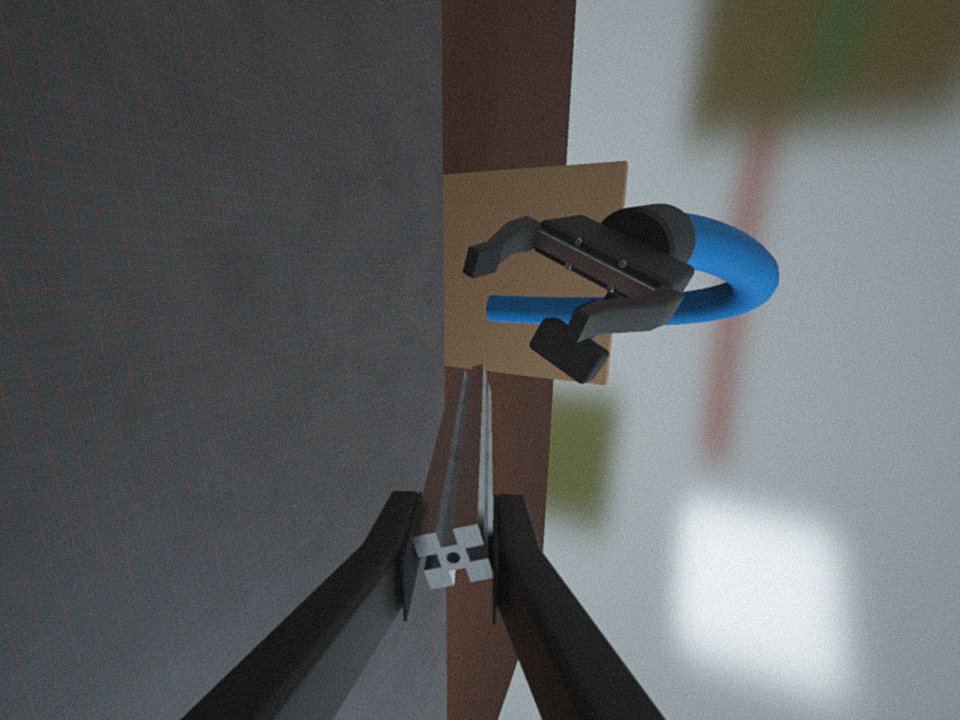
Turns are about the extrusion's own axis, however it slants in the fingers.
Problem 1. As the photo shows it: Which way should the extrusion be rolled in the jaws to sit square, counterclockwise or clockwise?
Clockwise

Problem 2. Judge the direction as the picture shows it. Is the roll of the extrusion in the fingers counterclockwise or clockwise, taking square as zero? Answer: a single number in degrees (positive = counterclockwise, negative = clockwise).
16

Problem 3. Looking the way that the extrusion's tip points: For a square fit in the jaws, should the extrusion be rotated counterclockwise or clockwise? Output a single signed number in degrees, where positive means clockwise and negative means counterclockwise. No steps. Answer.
16

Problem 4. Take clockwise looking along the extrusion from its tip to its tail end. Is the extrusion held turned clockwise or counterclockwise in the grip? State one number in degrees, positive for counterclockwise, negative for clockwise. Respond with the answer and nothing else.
-16
